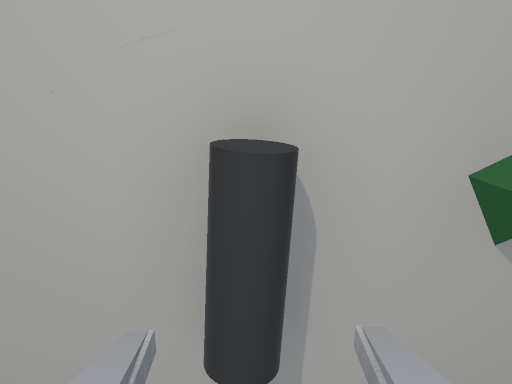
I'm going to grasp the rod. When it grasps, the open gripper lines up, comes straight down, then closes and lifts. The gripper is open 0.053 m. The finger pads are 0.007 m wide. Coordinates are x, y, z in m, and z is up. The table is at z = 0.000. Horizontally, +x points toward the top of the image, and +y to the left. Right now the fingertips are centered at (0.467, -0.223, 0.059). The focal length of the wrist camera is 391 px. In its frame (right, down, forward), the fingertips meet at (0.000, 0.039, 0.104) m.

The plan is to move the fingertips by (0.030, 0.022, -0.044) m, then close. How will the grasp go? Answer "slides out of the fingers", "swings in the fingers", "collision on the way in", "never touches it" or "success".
collision on the way in

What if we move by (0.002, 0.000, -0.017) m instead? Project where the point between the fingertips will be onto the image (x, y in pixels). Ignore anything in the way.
(254, 299)

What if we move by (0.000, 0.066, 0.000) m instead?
(5, 340)

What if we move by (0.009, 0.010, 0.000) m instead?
(215, 308)

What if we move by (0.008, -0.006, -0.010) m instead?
(274, 293)
